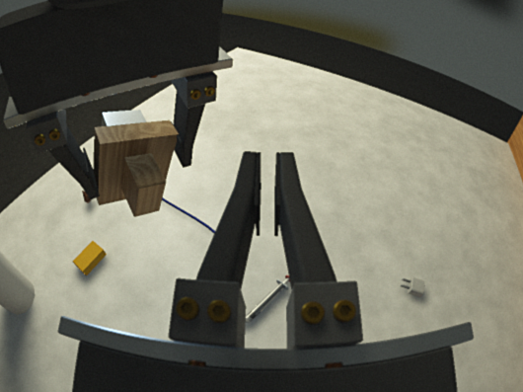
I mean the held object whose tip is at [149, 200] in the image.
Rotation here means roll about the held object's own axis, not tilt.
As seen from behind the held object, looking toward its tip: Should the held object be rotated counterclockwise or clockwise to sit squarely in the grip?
clockwise
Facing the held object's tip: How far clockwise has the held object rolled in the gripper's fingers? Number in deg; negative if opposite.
17
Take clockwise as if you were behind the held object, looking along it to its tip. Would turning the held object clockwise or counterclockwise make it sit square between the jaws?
clockwise
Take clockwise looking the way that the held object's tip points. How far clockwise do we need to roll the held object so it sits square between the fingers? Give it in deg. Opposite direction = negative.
17
